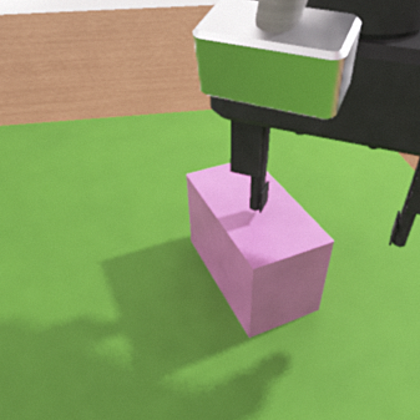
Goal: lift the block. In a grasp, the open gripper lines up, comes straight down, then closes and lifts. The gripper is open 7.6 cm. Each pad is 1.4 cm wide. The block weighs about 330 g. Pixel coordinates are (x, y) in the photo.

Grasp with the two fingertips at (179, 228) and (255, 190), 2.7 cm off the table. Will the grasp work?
Yes.
